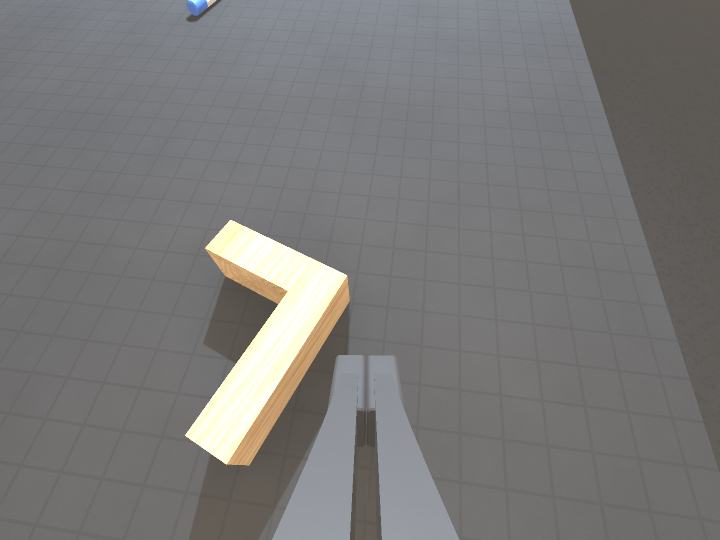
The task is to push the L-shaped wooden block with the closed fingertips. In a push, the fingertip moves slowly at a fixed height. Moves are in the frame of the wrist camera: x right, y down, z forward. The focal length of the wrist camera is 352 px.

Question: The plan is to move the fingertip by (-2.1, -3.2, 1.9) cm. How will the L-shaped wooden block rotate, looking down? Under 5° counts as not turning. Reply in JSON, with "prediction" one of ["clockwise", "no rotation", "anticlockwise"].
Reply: {"prediction": "anticlockwise"}

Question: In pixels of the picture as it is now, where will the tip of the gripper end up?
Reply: (315, 282)

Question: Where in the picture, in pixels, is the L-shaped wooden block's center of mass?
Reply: (275, 321)
